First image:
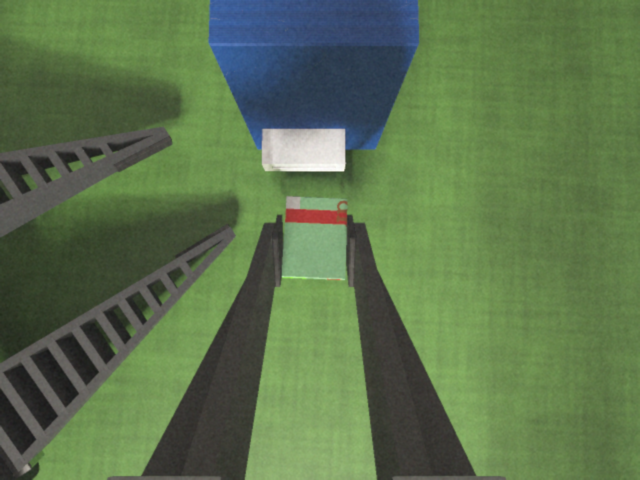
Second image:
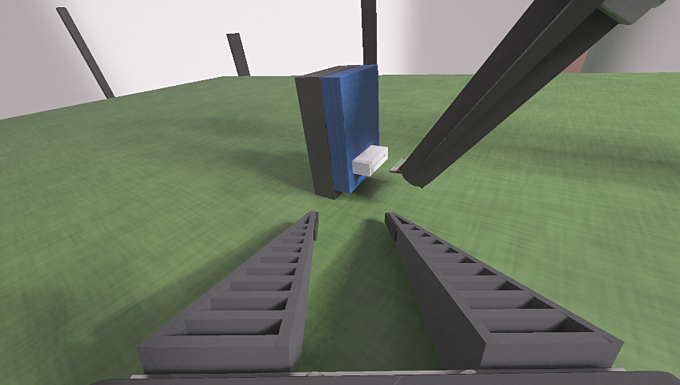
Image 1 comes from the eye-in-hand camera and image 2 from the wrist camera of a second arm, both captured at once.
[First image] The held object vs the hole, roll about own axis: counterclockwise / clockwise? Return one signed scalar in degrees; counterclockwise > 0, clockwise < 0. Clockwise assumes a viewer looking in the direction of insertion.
0
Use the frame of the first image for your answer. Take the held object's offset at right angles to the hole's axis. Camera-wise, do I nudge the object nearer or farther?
nearer
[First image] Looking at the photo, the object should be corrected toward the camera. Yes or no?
Yes
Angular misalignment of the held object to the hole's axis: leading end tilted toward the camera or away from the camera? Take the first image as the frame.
Away
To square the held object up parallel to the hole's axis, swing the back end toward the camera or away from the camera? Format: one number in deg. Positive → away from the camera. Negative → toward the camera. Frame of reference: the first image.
7
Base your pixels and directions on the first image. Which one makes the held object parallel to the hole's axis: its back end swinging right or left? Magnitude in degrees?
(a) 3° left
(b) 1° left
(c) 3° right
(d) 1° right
c
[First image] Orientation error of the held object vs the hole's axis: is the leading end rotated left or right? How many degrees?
3° right
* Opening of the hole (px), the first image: (304, 167)
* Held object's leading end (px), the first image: (317, 198)
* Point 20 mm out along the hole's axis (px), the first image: (303, 218)
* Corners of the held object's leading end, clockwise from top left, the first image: (286, 196), (347, 198), (347, 200), (287, 197)
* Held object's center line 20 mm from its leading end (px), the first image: (314, 247)
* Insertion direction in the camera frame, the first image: [0.00, -0.99, 0.11]
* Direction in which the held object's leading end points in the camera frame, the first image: [0.04, -0.97, 0.23]
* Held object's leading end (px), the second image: (396, 164)
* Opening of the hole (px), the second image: (379, 161)
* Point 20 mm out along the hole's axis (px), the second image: (405, 165)
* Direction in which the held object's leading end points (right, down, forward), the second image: [-0.80, -0.13, 0.58]
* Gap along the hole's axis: 12 mm
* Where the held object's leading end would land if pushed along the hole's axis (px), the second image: (381, 162)
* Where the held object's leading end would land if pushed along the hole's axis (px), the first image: (317, 169)
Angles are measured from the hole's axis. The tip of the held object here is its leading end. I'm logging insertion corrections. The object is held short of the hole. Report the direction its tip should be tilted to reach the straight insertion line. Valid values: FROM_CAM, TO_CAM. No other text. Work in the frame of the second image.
TO_CAM
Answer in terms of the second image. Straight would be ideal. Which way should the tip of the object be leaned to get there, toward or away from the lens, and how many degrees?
Toward the lens, 5°
